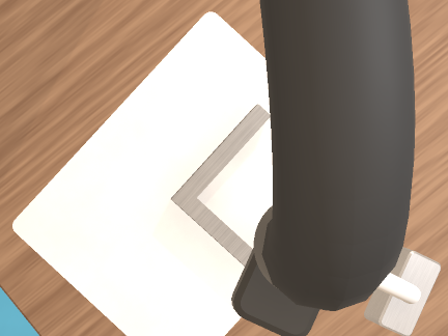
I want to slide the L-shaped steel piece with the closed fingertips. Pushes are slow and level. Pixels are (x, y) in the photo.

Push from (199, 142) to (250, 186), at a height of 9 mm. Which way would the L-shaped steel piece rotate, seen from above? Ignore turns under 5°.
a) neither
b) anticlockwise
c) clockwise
c
